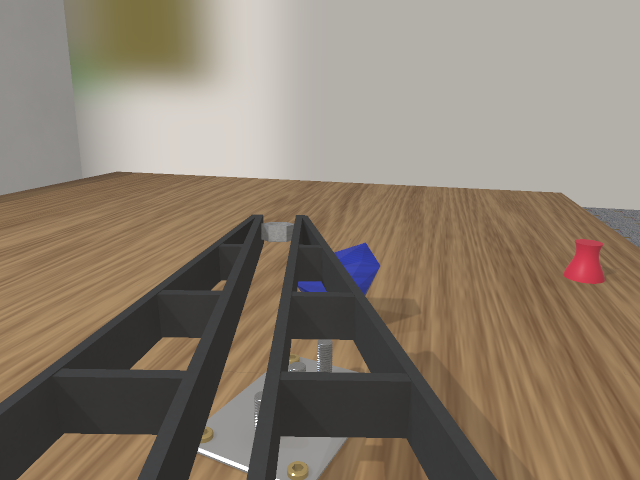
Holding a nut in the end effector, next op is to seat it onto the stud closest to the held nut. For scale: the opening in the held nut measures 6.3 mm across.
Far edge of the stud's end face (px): (297, 361)
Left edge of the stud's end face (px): (289, 365)
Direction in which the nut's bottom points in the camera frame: [-0.02, 0.99, 0.16]
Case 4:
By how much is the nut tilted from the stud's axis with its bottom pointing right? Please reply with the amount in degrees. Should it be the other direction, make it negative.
-0.6
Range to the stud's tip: 17.9 cm
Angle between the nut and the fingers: 100.6°
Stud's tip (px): (297, 365)
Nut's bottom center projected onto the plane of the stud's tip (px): (279, 365)
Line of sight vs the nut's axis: 80.9°
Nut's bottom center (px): (278, 239)
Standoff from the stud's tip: 45 mm
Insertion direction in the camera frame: [-0.01, 0.97, 0.26]
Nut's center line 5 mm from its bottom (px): (278, 224)
